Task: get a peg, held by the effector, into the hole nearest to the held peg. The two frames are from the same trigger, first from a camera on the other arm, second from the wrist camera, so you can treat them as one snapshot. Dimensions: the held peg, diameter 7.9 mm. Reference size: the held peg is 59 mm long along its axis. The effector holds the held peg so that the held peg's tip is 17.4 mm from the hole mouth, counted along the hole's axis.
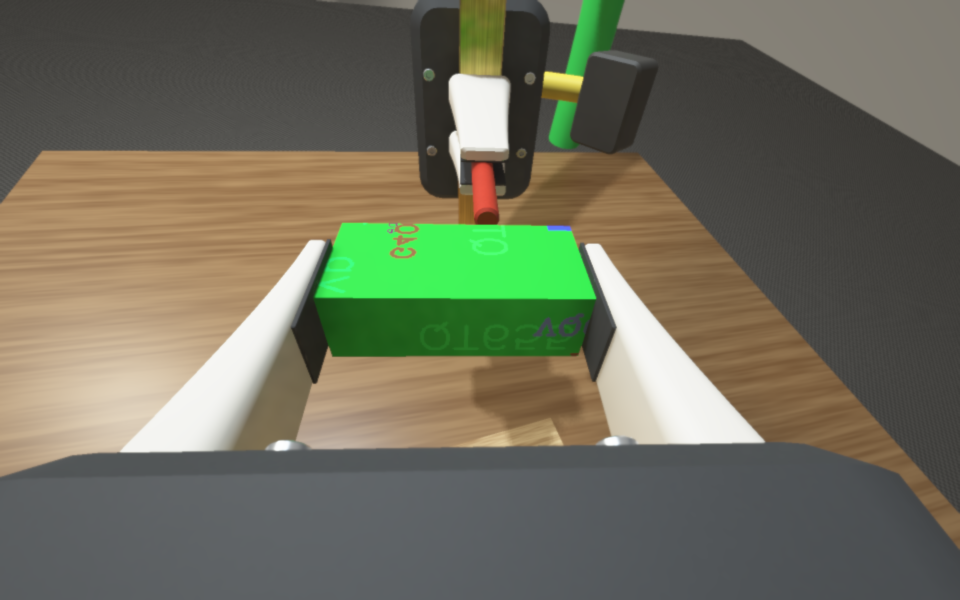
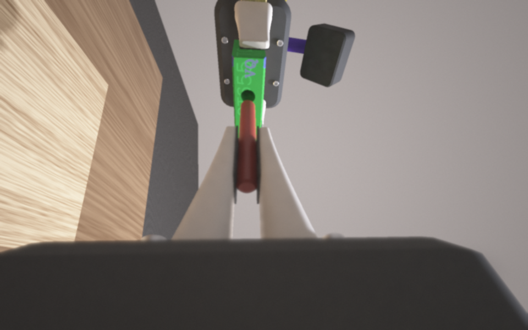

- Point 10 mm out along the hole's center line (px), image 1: (476, 233)
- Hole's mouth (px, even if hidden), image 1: (477, 253)
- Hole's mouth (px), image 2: (247, 96)

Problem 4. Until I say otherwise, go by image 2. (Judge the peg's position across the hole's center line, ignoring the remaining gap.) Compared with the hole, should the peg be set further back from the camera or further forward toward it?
Further back

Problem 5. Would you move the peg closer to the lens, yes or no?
No
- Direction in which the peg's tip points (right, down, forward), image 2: [-0.05, -0.70, 0.71]
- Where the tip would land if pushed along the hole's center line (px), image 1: (490, 253)
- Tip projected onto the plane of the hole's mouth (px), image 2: (247, 91)
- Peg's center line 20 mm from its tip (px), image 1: (484, 189)
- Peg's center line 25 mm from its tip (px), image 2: (247, 132)
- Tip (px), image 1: (487, 220)
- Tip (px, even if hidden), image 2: (247, 105)
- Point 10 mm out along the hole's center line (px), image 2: (247, 104)
